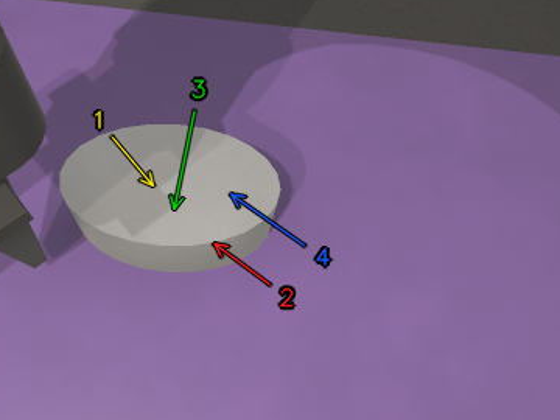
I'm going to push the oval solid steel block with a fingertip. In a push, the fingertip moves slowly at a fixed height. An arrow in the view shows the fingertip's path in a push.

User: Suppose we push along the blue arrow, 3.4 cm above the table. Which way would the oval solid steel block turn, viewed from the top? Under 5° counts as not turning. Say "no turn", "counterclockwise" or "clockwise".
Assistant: counterclockwise
